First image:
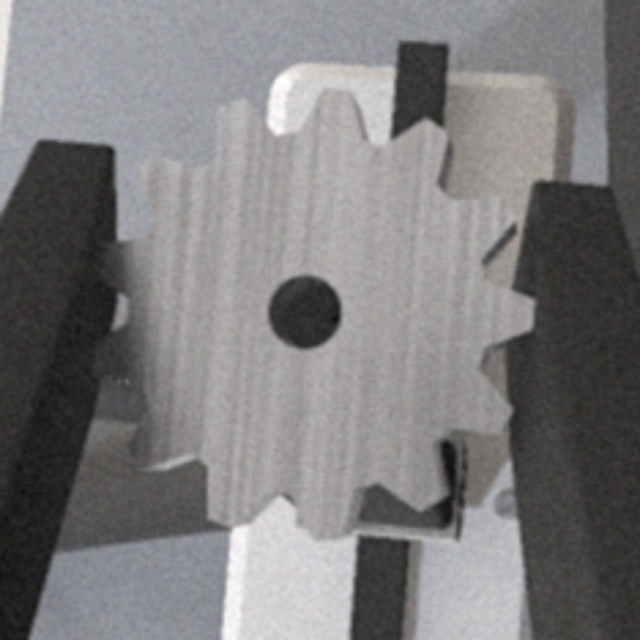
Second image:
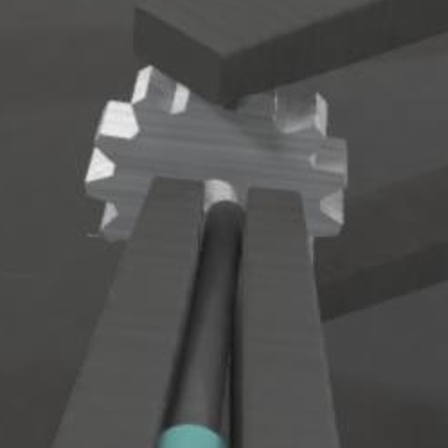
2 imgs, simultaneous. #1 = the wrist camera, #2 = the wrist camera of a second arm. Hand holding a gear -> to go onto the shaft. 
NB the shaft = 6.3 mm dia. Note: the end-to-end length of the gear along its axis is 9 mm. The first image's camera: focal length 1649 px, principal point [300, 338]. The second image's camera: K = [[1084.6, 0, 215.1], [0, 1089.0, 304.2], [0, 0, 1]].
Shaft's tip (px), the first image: [314, 344]
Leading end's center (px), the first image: [318, 320]
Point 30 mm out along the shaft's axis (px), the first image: [317, 327]
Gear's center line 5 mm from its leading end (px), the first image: [311, 315]
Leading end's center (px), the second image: [215, 197]
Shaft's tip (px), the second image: [225, 217]
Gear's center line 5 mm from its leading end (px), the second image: [218, 178]
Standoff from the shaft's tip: 6.0 mm
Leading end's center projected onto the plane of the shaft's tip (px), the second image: [212, 216]
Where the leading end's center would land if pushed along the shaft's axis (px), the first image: [318, 323]
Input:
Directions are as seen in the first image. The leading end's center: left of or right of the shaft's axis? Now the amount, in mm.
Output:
0.3 mm right
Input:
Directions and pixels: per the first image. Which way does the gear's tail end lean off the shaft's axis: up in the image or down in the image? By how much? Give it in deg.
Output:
1 degree up
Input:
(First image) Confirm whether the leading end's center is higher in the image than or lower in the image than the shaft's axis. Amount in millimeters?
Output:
2.2 mm higher
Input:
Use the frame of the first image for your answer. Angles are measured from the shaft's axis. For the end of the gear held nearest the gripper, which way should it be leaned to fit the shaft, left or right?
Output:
right
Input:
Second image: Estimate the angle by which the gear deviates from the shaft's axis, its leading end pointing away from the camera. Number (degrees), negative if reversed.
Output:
9
